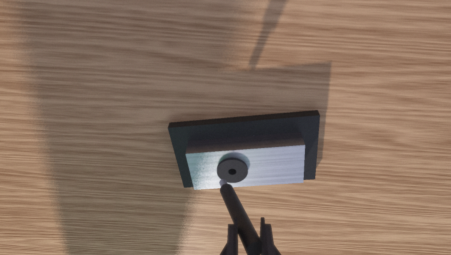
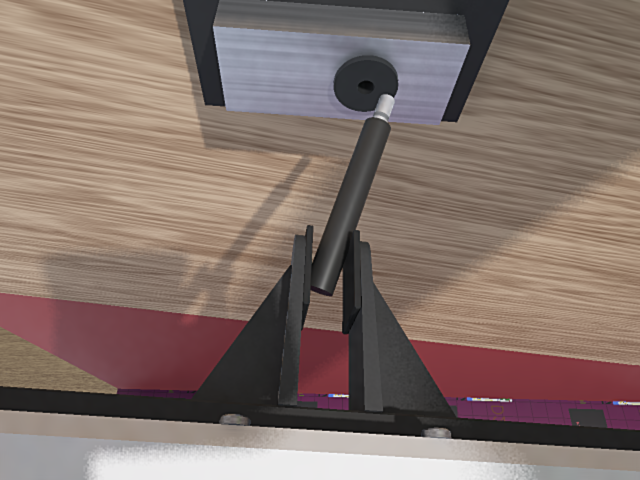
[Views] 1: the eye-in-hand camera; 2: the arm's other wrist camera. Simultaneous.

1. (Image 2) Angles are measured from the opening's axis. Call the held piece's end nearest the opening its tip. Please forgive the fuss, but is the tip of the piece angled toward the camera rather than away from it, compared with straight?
Yes
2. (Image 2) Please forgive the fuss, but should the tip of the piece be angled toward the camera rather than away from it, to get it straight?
No
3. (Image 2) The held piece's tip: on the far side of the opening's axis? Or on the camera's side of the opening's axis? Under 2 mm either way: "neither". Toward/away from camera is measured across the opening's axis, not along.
neither
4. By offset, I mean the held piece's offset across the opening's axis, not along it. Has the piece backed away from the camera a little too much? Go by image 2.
No
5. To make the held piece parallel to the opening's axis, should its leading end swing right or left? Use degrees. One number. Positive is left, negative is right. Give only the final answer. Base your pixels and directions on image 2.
19
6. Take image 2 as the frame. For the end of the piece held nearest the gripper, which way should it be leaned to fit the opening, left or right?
right
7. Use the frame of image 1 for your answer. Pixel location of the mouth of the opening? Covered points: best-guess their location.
(232, 171)
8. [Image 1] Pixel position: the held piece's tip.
(222, 182)
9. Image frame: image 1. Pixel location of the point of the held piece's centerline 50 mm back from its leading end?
(249, 238)
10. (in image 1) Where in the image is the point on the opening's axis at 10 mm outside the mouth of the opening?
(232, 184)
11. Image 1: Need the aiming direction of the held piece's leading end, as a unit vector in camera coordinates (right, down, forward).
[-0.23, -0.31, 0.92]
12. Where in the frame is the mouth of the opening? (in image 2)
(365, 87)
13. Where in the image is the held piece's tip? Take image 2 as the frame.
(387, 99)
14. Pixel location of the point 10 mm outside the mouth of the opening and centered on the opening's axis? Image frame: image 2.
(366, 112)
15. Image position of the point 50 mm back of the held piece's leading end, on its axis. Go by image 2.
(327, 264)
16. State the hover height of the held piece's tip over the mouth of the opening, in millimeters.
6.2 mm
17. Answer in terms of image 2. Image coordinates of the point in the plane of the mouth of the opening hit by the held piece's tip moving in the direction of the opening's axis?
(386, 83)
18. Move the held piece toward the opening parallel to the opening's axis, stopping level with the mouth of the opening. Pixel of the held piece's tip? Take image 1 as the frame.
(223, 174)
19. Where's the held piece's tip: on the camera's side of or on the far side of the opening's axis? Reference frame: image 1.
Far side
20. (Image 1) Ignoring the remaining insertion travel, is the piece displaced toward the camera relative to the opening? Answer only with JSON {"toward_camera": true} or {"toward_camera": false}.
{"toward_camera": false}
